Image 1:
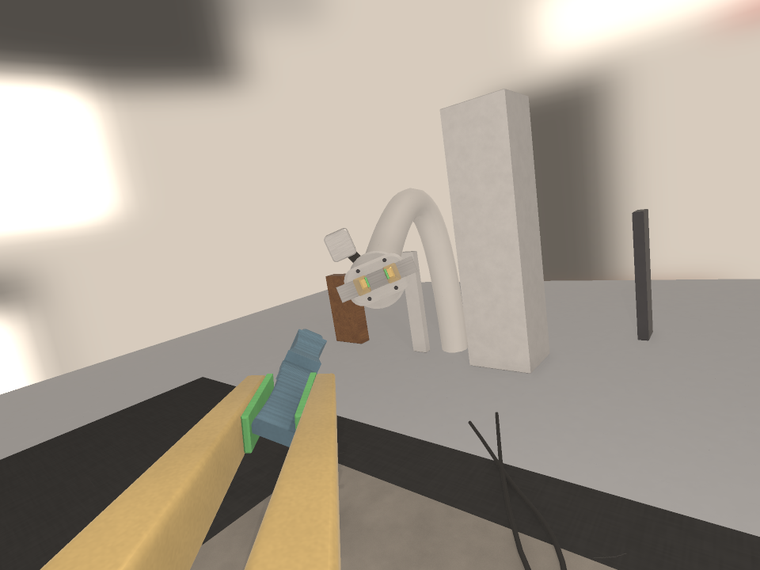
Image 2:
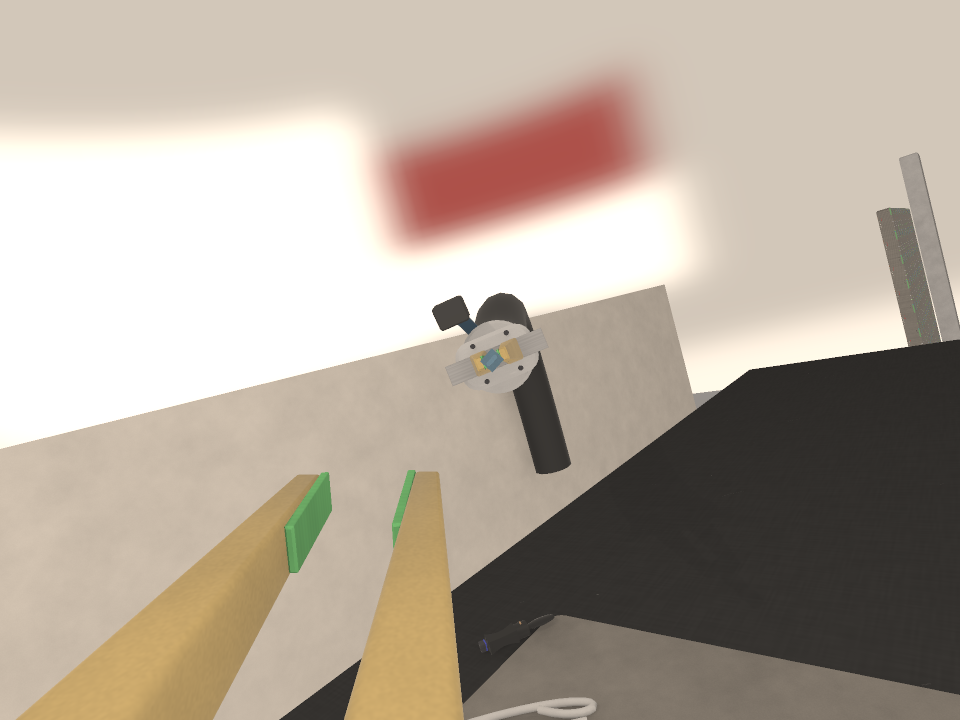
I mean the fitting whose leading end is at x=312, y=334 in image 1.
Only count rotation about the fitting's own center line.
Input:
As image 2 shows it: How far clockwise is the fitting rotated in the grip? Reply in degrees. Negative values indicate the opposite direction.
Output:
-26
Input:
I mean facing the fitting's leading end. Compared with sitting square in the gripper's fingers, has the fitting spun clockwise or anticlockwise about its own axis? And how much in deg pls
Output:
26° anticlockwise
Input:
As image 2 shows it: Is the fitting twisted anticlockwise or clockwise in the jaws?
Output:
Anticlockwise
